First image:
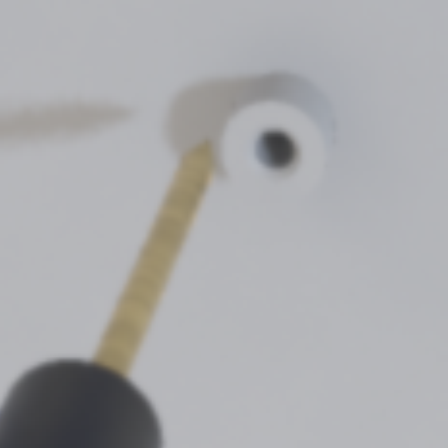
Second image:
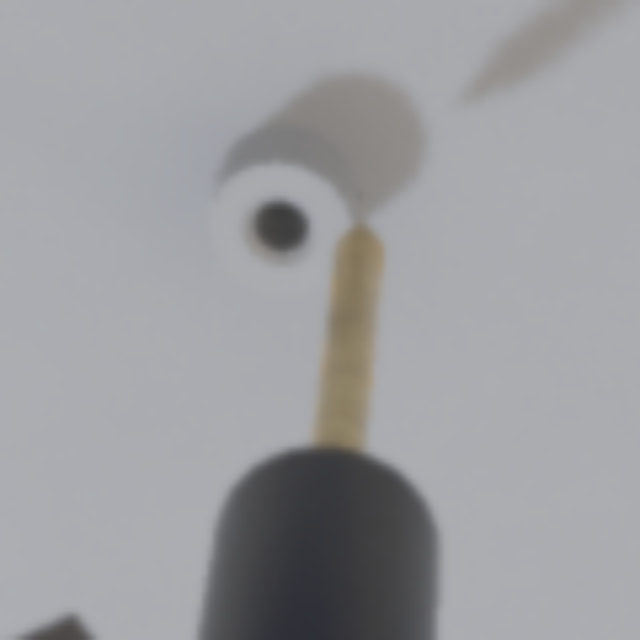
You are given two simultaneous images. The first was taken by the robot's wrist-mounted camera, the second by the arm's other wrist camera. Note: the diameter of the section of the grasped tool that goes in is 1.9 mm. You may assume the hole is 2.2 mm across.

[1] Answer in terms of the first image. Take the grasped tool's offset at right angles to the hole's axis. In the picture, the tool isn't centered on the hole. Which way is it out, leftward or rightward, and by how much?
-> Leftward, 3.4 mm
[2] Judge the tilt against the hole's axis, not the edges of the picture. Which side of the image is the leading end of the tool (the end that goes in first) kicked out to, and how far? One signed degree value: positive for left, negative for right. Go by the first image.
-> -2°
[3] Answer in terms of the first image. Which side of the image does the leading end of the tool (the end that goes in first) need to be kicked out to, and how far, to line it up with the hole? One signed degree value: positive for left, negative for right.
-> 2°
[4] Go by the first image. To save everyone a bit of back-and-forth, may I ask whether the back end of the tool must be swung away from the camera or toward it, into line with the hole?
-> Toward
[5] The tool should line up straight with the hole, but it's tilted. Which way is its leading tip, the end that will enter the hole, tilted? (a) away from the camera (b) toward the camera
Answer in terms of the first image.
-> b
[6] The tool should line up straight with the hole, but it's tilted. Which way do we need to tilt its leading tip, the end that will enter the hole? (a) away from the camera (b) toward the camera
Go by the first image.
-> a
